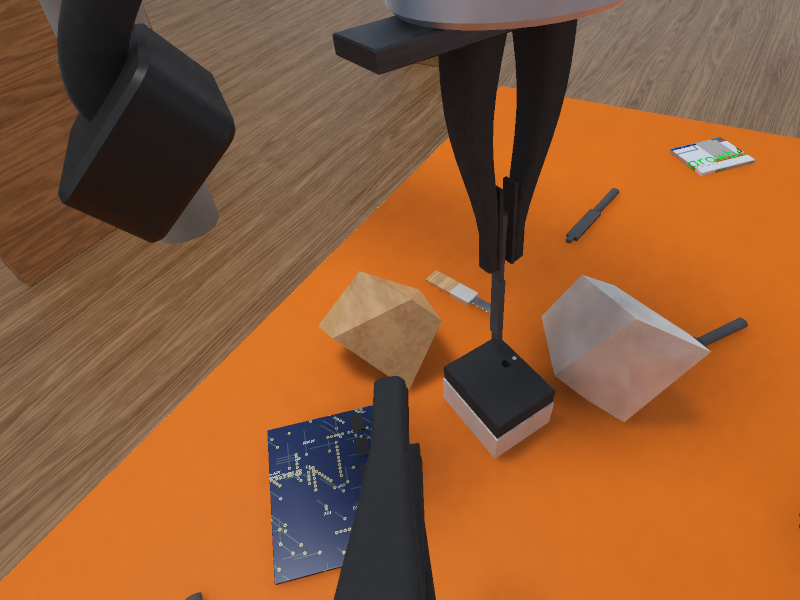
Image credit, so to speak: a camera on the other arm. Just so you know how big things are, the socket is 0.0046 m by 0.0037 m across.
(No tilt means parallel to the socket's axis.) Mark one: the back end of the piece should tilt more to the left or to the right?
right

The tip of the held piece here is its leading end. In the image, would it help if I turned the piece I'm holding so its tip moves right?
No

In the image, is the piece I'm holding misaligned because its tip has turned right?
Yes

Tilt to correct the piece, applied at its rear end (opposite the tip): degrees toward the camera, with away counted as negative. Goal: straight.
7°

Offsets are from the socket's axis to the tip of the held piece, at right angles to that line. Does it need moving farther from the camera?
No.

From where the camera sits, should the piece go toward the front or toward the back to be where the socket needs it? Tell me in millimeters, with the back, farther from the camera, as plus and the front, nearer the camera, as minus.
-7.0 mm

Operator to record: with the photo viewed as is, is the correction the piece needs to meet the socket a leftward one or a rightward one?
Rightward

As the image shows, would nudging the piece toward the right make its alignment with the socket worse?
No

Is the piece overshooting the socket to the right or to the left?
left
